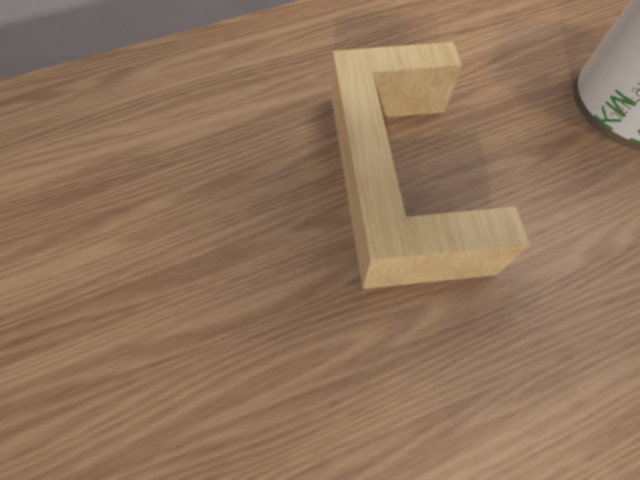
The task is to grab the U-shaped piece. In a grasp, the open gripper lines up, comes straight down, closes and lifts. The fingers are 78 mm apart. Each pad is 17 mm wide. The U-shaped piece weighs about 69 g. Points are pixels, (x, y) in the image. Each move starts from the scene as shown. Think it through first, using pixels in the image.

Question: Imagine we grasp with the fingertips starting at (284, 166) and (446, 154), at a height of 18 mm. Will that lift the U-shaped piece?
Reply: Way in: clear.
The fingers overlap it by 14 mm from their tips.
Width at the pads: 16 mm
Once gripped, the pads press on it head-on.
Weight: about 69 g
Center of mass: (392, 158), 13 mm horizontally from the middle of where it's gripped
The pads can hold that.
Answer: Yes

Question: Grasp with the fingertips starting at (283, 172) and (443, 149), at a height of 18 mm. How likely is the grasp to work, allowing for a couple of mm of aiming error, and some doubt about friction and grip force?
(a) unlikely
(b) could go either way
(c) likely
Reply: Way in: clear.
The fingers overlap it by 14 mm from their tips.
Width at the pads: 17 mm
Once gripped, the pads press on it head-on.
Weight: about 69 g
Center of mass: (392, 158), 13 mm horizontally from the middle of where it's gripped
The pads can hold that.
Answer: c

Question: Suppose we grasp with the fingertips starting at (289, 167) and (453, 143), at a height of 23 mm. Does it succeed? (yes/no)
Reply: Way in: clear.
The fingers overlap it by 9 mm from their tips.
Width at the pads: 17 mm
Once gripped, the pads press on it head-on.
Weight: about 69 g
Center of mass: (392, 158), 13 mm horizontally from the middle of where it's gripped
The pads can hold that.
Answer: yes

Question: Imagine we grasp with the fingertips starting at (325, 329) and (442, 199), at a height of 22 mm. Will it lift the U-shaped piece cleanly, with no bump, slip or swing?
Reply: Way in: clear.
The fingers overlap it by 11 mm from their tips.
Width at the pads: 34 mm
Once gripped, the pads press on it about 20° from head-on.
Weight: about 69 g
Center of mass: (392, 158), 49 mm horizontally from the middle of where it's gripped
The pads can hold that.
Answer: Yes

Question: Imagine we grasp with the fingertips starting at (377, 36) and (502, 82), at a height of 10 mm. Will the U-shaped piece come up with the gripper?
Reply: Way in: clear.
Between the pads: nothing. They close 3 mm to the side of it.
Answer: No.

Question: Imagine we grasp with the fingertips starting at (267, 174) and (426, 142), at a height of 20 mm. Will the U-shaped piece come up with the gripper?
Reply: Way in: clear.
The fingers overlap it by 12 mm from their tips.
Width at the pads: 17 mm
Once gripped, the pads press on it head-on.
Weight: about 69 g
Center of mass: (392, 158), 13 mm horizontally from the middle of where it's gripped
The pads can hold that.
Answer: Yes

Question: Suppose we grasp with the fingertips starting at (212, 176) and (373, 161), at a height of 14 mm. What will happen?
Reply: Way in: a finger hits the U-shaped piece at (375, 123).
Answer: A finger hits the U-shaped piece on the way in.

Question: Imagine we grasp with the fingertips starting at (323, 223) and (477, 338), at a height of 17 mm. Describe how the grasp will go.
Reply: Way in: clear.
The fingers overlap it by 15 mm from their tips.
They meet a corner or a slope.
That's too steep for friction to hold.
Answer: It slips out as the fingers close.
